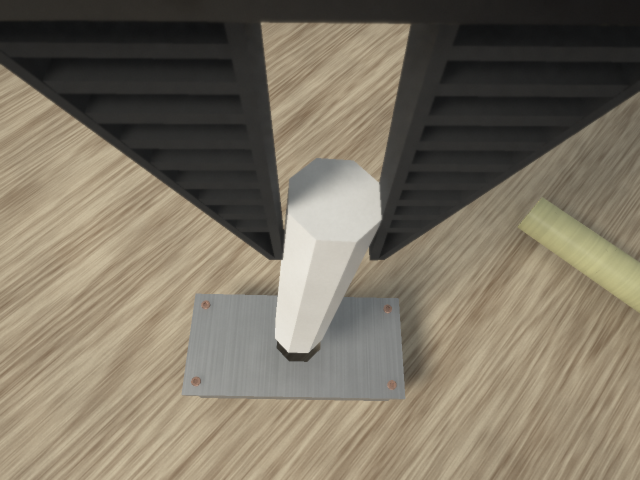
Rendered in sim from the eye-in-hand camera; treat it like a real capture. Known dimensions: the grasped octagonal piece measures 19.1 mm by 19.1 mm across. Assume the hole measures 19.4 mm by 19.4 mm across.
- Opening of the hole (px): [298, 339]
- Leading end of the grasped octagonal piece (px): [298, 328]
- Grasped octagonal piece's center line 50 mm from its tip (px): [310, 287]
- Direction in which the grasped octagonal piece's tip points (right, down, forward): [-0.11, 0.43, 0.90]
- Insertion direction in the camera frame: [-0.03, 0.45, 0.89]

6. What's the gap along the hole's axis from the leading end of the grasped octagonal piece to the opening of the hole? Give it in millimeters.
Can't tell exactly from nearly end-on: roughly 18 to 40 mm. A side view would settle it.
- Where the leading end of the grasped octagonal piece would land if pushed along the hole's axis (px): [299, 341]

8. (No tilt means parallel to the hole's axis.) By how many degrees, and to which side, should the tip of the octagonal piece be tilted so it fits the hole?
4° to the right

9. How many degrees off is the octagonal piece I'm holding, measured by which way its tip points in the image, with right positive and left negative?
-4°

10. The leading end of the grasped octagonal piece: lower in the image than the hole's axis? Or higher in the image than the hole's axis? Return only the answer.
Lower

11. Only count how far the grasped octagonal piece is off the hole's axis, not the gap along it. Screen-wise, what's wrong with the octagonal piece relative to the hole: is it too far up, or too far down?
It's too far down on the screen.

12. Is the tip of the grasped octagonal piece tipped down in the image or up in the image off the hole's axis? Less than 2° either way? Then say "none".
none

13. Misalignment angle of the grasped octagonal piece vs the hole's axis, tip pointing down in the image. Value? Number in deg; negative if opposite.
-1
